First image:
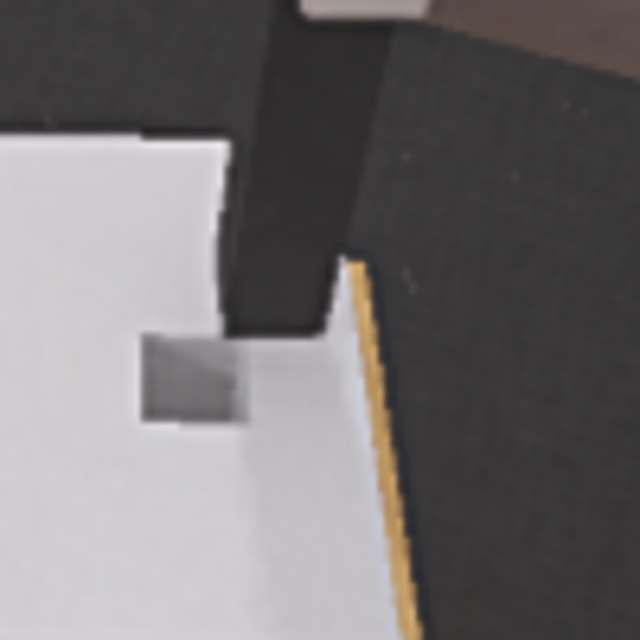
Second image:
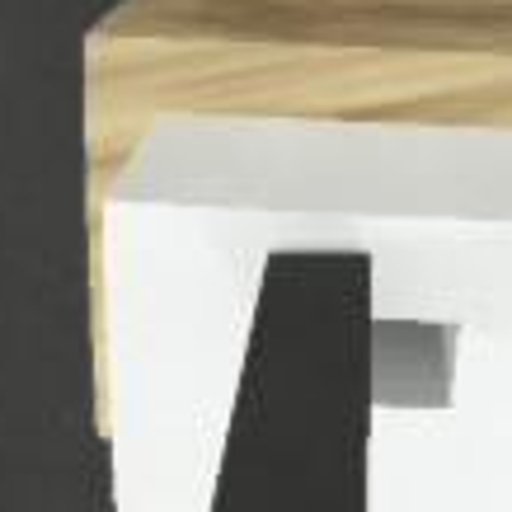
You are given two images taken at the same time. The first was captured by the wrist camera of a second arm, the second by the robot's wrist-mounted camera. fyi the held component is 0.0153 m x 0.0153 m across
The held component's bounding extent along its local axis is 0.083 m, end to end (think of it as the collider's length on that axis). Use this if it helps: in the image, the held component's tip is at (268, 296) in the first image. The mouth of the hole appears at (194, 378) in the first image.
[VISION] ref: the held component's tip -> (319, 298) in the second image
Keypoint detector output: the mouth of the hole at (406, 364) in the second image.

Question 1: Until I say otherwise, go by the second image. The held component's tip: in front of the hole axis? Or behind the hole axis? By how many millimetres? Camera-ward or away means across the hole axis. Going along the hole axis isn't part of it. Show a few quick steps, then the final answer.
The second image: tip at (319, 298), hole at (406, 364)
The first image: tip at (268, 296), hole at (194, 378)
Let g be the gap along the axis, d the offset away from the second image's camera, and s the offset to the right in the second image
s ≈ -13.2 mm
In the second image it looks -10.7 mm out along the axis: 0.47 g + 0.88 d + 0.07 s = -10.7
In the first image it looks 13.7 mm out along the axis: 0.57 g - 0.16 d - 0.8 s = 13.7
Solving: g = 2.1 mm, d = -12.2 mm
So: In front, 12.2 mm
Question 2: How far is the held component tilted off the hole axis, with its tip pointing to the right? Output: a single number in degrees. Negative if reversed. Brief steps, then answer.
Tip at (319, 298)
50 mm back along its center line: (299, 483)
If it were straight, that would be at (302, 485)
The difference has a component of 3.0 px to the left
At about 9.01 px/mm, that's 3.0 / 9.01 = 0.3 mm
Its tail end leans asin(0.3 / 50) = 0° that way
So: 0
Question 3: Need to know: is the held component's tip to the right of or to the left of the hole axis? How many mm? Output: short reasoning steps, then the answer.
Tip at (319, 298), hole at (406, 364)
Gap along the axis ≈ 2.0 mm
Pushed straight in, it lands at (320, 293)
Its miss has a component of 86.4 px to the left
Scale that way ≈ 6.55 px/mm
Offset = 86.4 / 6.55 = 13.2 mm
So: Left, 13.2 mm
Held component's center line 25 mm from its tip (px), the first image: (287, 186)
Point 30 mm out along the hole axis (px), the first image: (211, 248)
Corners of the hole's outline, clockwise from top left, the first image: (139, 333), (244, 335), (251, 425), (142, 423)
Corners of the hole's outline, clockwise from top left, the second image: (358, 317), (459, 322), (451, 409), (353, 406)
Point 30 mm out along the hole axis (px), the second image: (412, 470)
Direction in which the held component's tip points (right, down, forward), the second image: [0.00, -0.28, 0.96]
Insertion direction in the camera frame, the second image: [-0.01, -0.29, 0.96]
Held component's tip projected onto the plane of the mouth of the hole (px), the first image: (266, 304)
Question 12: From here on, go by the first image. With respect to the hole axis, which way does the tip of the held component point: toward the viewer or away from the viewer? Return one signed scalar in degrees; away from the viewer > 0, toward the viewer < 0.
0
